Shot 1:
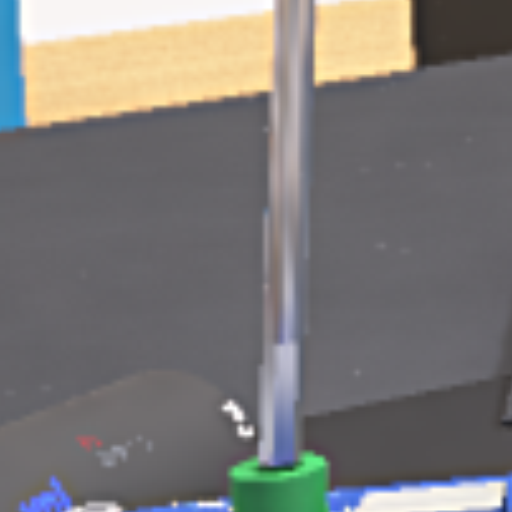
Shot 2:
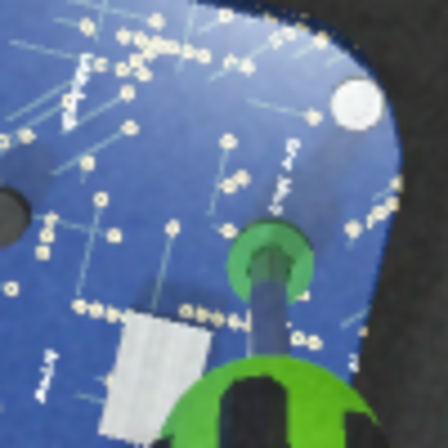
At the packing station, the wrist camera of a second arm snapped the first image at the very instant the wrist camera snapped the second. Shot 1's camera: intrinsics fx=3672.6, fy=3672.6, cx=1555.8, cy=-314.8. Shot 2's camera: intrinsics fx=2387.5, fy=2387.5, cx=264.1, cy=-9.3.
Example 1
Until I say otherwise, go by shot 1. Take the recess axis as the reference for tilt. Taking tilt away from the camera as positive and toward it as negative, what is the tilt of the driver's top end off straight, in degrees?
+2°
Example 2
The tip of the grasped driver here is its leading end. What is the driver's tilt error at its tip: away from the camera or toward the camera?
The tip is off by 2° toward the camera.
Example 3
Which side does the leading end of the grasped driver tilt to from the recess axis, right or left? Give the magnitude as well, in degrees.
5° left
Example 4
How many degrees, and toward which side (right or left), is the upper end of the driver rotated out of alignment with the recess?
5° to the right
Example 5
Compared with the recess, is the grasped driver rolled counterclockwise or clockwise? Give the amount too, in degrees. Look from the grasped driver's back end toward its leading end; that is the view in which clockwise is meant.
Unclear from this view: somewhere between 8° counterclockwise and 36° counterclockwise. A closer look or another angle would help.
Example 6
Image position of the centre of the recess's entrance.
[277, 466]
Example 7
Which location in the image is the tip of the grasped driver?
[280, 463]
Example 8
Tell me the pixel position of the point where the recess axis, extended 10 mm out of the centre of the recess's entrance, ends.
[270, 344]
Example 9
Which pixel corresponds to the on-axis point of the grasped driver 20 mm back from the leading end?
[288, 215]
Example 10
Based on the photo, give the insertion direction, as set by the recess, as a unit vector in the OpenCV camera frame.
[0.03, 1.00, 0.08]
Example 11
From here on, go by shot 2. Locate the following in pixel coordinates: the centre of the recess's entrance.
[270, 267]
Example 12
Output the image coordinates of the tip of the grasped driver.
[268, 269]
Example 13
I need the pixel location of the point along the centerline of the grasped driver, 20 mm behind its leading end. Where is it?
[269, 331]
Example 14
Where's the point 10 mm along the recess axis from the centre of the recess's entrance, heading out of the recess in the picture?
[267, 285]
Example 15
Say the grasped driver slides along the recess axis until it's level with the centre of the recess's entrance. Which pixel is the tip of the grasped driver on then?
[268, 268]
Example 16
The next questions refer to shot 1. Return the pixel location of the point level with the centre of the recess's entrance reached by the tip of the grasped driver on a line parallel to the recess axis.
[280, 466]
